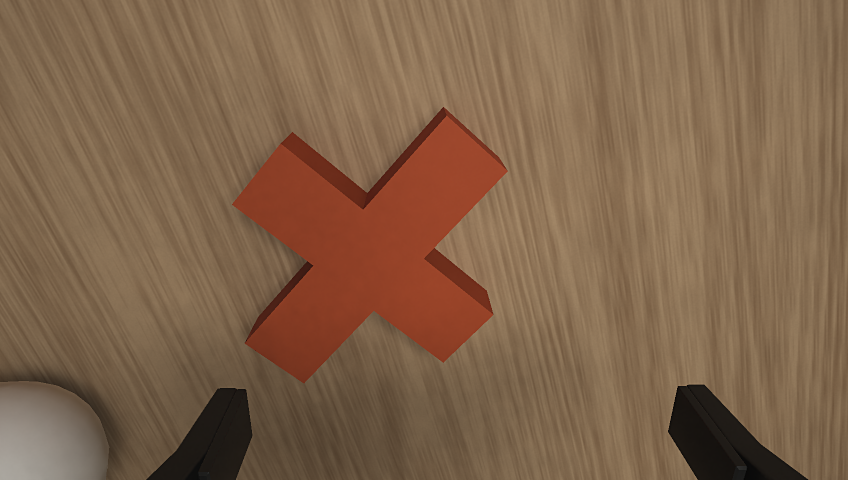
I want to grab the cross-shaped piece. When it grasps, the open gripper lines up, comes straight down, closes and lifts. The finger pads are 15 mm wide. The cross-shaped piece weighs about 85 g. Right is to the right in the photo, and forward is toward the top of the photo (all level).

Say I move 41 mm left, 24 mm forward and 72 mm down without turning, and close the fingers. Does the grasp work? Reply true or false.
true
